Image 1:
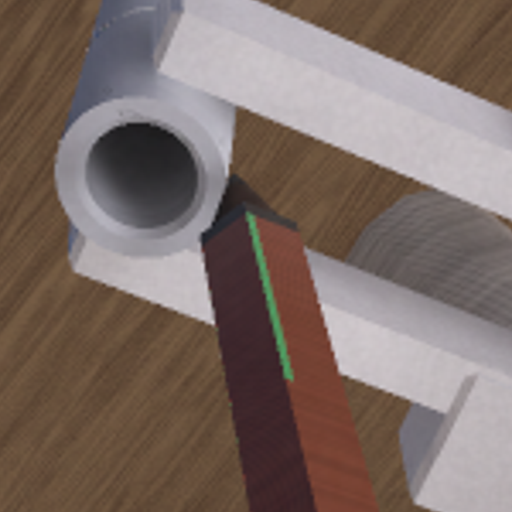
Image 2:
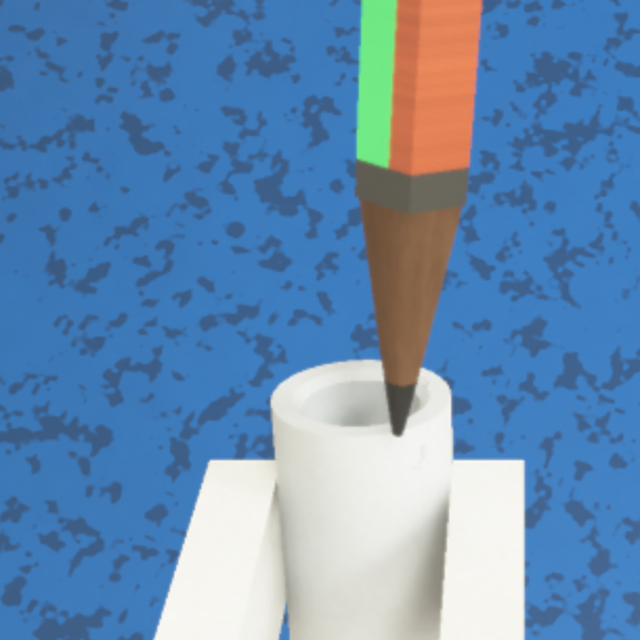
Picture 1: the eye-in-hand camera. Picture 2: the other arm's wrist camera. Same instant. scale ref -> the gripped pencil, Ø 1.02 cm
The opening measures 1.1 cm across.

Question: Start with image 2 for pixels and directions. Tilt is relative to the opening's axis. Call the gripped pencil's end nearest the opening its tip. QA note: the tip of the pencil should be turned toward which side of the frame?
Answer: Right

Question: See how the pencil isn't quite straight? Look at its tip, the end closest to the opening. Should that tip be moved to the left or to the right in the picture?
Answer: Right

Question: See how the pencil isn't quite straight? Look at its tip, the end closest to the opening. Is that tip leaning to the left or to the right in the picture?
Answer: Left

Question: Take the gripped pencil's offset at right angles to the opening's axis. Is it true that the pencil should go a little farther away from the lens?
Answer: Yes

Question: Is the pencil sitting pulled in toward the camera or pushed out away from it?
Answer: Pulled in toward the camera, 8.5 mm.

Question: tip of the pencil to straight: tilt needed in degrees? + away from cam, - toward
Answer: -5°

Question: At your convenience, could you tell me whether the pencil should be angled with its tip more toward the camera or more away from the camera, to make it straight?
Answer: Toward

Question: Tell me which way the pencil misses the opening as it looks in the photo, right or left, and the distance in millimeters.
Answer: Right, 3.1 millimeters

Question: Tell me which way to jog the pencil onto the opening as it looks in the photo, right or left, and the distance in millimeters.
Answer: Left, 3.1 millimeters
